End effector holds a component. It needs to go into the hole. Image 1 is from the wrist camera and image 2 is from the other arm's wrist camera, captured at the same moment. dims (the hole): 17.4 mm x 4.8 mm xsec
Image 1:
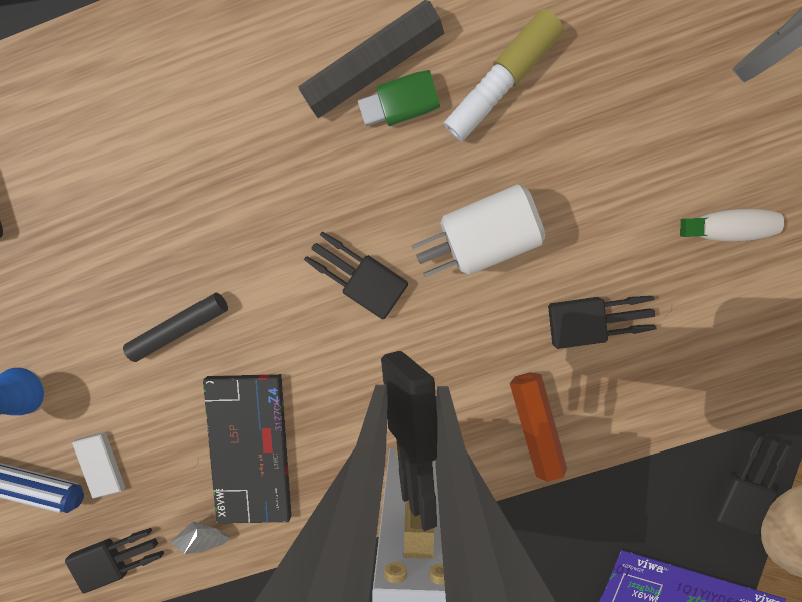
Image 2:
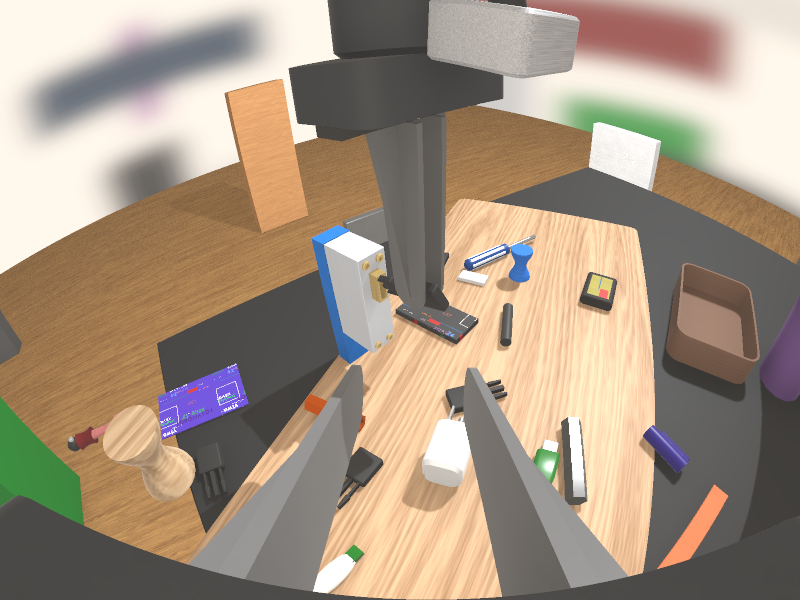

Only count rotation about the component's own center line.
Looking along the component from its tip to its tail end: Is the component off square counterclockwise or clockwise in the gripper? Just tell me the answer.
Clockwise

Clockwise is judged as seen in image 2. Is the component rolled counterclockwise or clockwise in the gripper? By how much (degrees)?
25° counterclockwise

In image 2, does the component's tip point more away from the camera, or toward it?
Away

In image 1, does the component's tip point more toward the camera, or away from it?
Away

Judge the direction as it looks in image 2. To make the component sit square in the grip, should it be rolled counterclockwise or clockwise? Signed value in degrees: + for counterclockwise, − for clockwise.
-25
